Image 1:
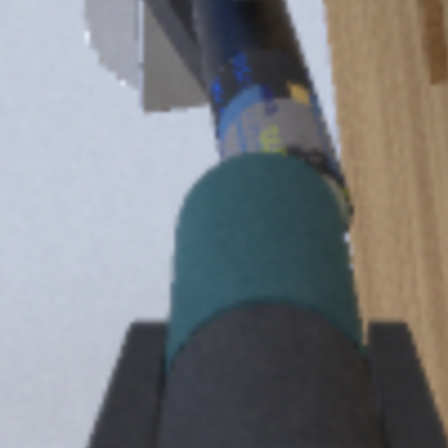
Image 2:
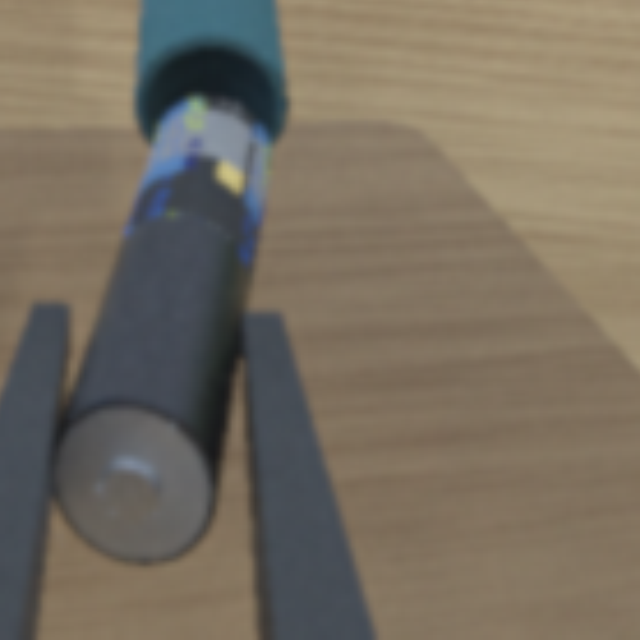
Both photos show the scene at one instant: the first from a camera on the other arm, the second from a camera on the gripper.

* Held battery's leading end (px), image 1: (293, 219)
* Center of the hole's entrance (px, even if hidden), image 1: (260, 234)
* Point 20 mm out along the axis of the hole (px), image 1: (257, 165)
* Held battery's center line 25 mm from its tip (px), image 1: (267, 118)
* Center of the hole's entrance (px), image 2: (211, 106)
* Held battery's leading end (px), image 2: (213, 153)
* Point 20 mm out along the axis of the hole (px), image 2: (214, 194)
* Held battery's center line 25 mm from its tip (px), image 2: (189, 251)
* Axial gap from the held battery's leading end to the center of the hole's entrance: 4.3 mm
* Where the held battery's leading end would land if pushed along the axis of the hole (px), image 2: (212, 135)
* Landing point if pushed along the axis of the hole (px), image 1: (295, 235)
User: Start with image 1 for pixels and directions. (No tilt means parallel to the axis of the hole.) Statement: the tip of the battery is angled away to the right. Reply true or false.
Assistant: true
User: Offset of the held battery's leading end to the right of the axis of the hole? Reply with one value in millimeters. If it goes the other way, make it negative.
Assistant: 5.1
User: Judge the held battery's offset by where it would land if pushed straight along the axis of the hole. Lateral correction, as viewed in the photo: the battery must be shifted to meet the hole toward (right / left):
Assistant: Left
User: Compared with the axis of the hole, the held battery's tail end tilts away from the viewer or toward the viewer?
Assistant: Toward
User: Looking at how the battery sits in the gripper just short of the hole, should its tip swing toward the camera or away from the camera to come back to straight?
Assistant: Its tip should swing 9° toward the camera.
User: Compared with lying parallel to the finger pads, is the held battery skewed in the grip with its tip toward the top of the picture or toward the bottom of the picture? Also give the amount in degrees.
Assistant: 9° down
